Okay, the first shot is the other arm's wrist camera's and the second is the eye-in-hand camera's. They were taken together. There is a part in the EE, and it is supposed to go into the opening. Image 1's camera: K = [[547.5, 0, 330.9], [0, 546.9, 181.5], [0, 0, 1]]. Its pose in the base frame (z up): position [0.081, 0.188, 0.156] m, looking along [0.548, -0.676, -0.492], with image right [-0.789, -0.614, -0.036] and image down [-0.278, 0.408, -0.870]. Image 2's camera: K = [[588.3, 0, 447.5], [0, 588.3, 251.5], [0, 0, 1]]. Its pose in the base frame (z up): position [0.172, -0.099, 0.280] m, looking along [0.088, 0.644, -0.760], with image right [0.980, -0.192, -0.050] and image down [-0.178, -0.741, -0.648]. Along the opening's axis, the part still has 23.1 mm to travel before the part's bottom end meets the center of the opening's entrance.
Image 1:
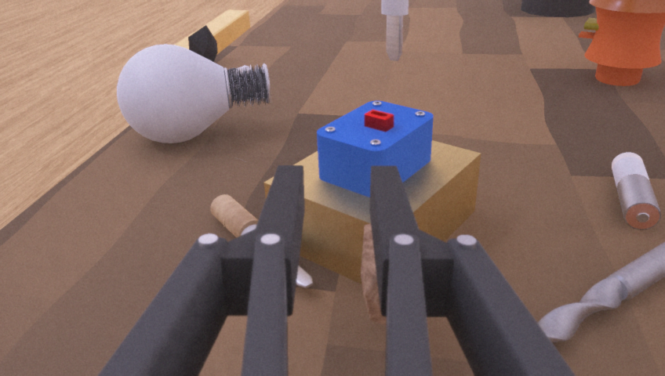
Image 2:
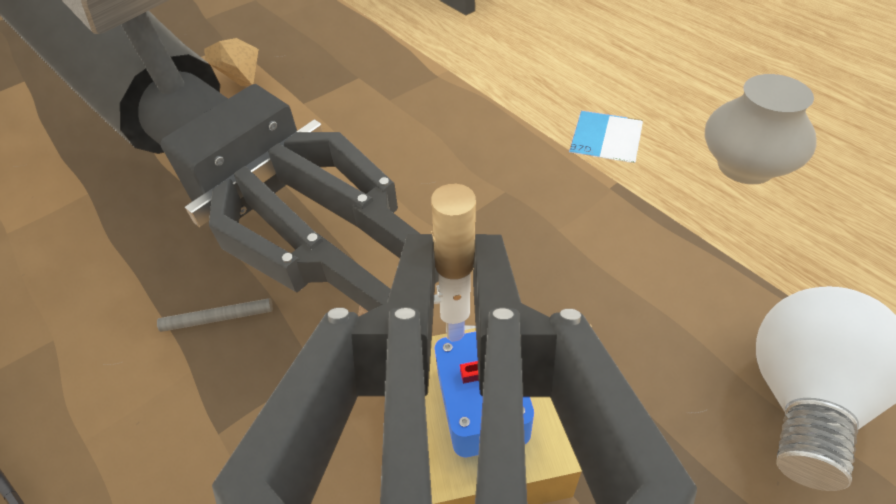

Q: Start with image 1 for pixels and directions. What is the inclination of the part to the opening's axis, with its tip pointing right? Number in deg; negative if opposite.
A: 0

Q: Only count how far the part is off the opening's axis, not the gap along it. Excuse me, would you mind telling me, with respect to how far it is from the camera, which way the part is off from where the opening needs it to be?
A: Too near the camera

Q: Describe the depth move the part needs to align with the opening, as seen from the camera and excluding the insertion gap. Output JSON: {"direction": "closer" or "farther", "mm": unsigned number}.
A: {"direction": "farther", "mm": 3.6}

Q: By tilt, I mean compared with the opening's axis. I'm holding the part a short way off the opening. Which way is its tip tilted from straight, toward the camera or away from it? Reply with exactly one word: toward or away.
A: toward
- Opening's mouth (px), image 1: (379, 113)
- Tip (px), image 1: (394, 60)
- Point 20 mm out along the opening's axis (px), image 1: (379, 65)
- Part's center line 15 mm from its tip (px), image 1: (394, 19)
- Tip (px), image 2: (455, 339)
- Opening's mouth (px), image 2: (473, 367)
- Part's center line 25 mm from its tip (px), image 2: (454, 301)
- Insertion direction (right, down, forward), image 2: [0.05, 0.65, 0.76]
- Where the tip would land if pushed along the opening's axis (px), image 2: (457, 370)
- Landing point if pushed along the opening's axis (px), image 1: (392, 117)

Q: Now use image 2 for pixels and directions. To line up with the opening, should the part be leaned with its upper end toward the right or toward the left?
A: Its upper end should be leaned toward the left.

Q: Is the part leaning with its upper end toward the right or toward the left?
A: Its upper end is leaning toward the right.
